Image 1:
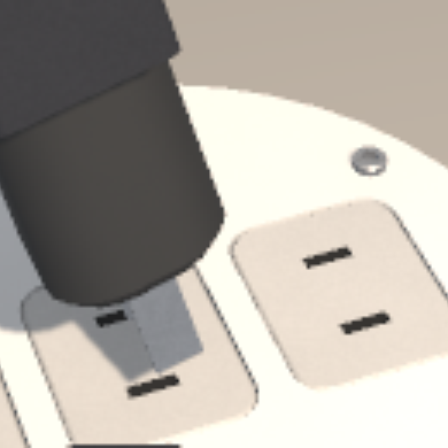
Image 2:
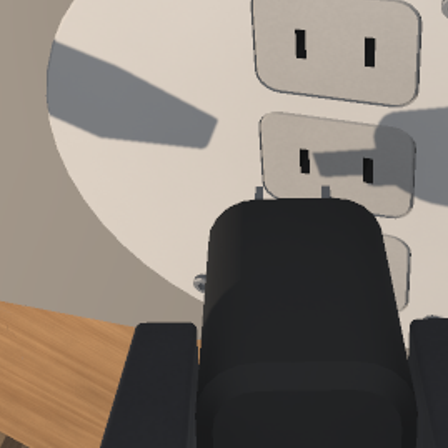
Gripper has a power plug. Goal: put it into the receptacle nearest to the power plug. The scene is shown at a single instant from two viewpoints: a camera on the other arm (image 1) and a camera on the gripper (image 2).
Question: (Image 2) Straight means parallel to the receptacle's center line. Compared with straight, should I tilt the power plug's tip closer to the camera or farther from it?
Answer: Closer to the camera.
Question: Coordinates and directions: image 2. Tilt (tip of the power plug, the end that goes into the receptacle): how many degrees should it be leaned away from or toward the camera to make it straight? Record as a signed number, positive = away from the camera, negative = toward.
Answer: -17°
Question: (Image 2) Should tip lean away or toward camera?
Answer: toward
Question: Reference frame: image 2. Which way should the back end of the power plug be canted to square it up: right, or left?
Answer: It should be canted left.
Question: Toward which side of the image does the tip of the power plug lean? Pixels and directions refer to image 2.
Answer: Left
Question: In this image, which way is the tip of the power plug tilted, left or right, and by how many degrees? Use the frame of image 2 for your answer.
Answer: Left, 11 degrees
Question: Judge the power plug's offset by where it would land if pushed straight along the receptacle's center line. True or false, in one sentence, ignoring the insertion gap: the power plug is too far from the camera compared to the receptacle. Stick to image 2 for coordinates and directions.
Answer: True, it is too far from the camera.
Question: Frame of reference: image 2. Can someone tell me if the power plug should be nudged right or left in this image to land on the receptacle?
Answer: It should be nudged right.
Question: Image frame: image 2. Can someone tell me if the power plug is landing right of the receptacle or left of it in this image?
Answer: It's landing left of it.
